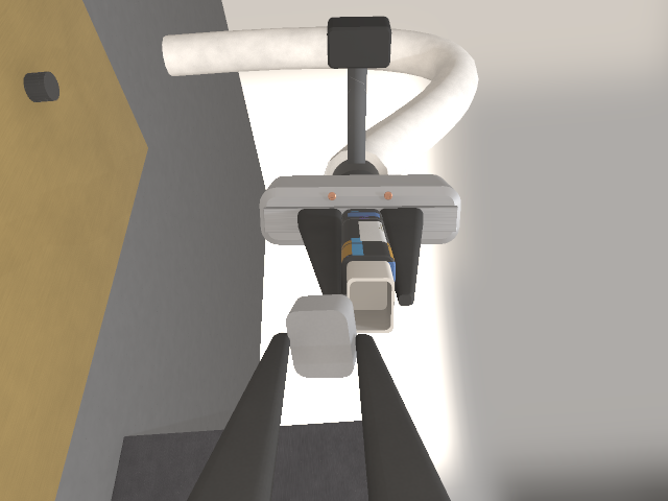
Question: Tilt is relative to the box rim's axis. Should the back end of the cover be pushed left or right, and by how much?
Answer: Right, 10.0°
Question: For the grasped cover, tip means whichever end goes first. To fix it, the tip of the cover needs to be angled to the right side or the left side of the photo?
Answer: It needs to be angled to the left side.
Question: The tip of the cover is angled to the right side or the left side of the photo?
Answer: It is angled to the right side.
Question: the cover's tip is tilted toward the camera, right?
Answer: yes
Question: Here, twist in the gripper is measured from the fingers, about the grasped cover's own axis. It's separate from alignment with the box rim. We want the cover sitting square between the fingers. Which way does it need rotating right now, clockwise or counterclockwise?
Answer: It needs rotating clockwise, by 9.4°.
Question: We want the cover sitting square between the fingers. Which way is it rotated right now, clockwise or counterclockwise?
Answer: Right now it's rotated counterclockwise, by 9.4°.
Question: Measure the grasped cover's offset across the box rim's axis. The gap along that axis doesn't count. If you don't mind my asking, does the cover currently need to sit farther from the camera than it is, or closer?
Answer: closer
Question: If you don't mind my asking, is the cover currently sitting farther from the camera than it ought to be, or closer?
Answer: farther
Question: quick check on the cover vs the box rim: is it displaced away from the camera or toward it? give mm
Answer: away from the camera, 5.8 mm
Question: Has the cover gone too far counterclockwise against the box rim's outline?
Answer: Yes
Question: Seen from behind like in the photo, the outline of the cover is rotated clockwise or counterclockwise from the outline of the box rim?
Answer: counterclockwise
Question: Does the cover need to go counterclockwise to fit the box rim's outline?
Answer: No
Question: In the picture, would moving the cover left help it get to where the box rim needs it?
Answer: No
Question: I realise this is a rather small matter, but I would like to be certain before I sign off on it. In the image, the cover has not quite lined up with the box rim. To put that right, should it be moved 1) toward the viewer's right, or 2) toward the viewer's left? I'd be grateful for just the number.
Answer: 1
